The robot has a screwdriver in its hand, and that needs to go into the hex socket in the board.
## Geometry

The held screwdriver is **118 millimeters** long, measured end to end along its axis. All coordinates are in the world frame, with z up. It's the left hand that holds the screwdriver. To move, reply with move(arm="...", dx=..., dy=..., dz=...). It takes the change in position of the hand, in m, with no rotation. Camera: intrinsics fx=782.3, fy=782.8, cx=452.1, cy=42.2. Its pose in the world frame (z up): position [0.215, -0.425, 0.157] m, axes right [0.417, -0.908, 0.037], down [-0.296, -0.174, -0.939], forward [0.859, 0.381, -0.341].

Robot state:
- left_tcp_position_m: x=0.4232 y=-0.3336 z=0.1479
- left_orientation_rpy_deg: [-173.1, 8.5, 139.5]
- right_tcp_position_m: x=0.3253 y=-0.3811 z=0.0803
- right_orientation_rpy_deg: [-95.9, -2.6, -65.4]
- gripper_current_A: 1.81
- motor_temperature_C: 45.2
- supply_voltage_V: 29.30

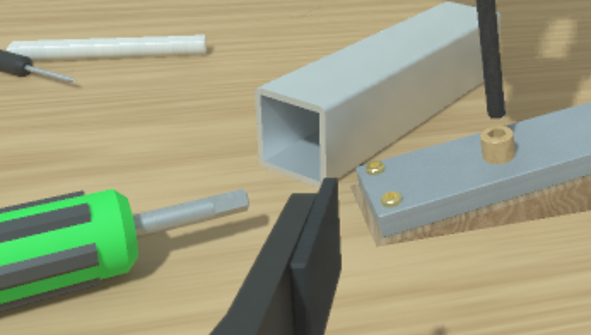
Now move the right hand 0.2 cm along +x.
move(arm="right", dx=0.0020, dy=0.0000, dz=0.0000)

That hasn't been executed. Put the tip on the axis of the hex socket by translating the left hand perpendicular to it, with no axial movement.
move(arm="left", dx=-0.0059, dy=-0.0021, dz=-0.0004)
